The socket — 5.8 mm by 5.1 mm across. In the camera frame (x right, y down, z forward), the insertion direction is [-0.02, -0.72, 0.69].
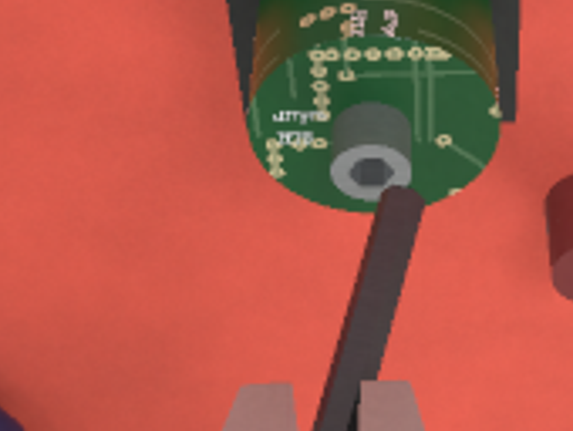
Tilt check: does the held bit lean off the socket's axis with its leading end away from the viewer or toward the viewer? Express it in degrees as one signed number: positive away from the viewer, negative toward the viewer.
-17
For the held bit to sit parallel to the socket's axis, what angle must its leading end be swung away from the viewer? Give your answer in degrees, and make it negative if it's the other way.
17
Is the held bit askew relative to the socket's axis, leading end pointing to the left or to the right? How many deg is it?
right, 15°
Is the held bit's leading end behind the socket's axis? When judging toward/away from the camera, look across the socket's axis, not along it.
no
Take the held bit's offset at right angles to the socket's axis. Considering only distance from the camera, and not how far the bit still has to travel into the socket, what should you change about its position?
Move it farther from the camera
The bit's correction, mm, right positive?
-3.9 mm
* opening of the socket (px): (371, 173)
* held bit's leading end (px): (404, 194)
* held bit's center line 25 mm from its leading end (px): (345, 403)
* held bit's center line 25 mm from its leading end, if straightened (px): (406, 379)
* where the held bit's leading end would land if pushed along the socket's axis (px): (403, 121)
